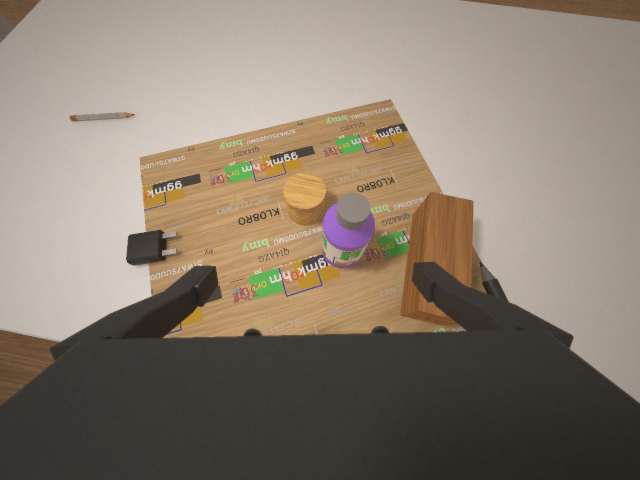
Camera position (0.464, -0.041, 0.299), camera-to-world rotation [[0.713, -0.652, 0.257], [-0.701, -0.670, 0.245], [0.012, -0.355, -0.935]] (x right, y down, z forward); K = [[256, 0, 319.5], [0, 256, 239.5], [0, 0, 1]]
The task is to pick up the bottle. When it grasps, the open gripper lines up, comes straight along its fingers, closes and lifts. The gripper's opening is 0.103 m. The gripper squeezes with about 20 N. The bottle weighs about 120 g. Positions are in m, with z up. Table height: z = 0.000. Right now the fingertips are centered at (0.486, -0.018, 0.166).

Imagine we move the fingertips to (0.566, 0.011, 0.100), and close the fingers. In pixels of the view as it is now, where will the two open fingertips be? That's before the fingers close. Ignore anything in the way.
(299, 206) and (416, 204)

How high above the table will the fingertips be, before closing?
0.100 m

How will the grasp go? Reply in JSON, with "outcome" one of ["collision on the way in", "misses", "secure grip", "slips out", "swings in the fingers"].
{"outcome": "secure grip"}
